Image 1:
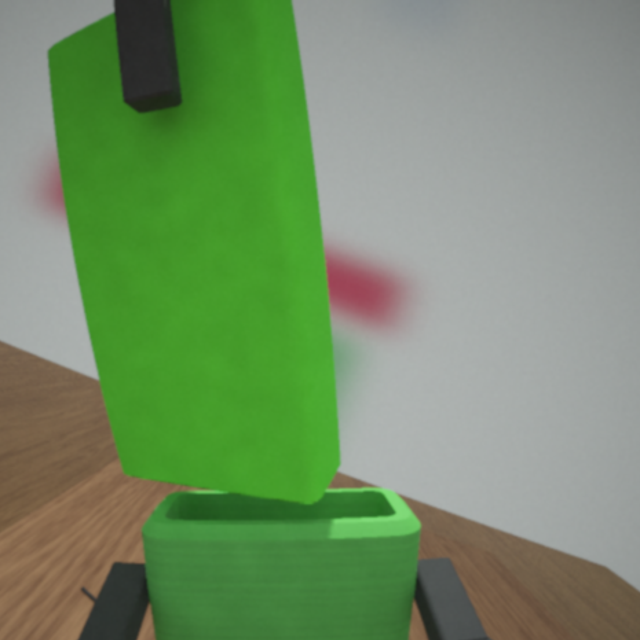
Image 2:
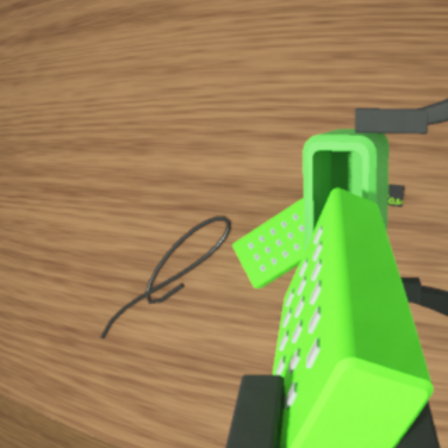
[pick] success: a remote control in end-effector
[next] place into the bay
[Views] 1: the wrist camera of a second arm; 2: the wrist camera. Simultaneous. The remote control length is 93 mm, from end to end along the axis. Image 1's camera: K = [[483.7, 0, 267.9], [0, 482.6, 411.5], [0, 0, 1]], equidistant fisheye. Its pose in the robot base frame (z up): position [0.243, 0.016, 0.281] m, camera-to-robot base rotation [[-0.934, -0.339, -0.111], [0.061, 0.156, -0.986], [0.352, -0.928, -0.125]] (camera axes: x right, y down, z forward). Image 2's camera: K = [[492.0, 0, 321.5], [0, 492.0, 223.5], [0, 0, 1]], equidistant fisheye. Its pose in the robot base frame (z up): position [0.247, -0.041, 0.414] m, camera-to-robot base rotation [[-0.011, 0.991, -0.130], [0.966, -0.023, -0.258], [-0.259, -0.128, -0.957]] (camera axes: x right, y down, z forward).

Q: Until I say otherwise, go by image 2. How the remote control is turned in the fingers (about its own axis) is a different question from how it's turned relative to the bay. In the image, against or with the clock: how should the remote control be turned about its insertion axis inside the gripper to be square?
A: against the clock
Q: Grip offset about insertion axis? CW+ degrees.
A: +24°
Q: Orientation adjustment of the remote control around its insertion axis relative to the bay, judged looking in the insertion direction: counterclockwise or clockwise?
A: counterclockwise
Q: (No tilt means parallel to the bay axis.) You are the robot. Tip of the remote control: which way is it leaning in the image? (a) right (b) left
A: b
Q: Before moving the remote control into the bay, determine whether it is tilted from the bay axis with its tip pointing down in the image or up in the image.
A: up
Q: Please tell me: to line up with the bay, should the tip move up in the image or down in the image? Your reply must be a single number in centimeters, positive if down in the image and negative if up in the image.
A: -1.12
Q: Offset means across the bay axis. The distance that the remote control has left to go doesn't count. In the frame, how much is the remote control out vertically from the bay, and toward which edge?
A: 11.2 mm, toward the bottom edge
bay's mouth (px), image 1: (280, 505)
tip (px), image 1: (226, 472)
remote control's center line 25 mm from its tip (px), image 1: (207, 358)
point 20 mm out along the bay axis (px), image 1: (279, 411)
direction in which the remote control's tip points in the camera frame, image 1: [0.12, 0.92, 0.38]
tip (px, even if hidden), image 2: (329, 254)
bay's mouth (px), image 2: (337, 217)
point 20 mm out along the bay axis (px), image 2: (322, 233)
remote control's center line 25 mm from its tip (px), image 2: (330, 289)
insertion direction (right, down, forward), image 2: [0.26, -0.25, 0.93]
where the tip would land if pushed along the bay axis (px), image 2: (334, 248)
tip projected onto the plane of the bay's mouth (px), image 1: (228, 504)
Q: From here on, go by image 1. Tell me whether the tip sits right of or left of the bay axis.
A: left
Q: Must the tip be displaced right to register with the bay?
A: yes
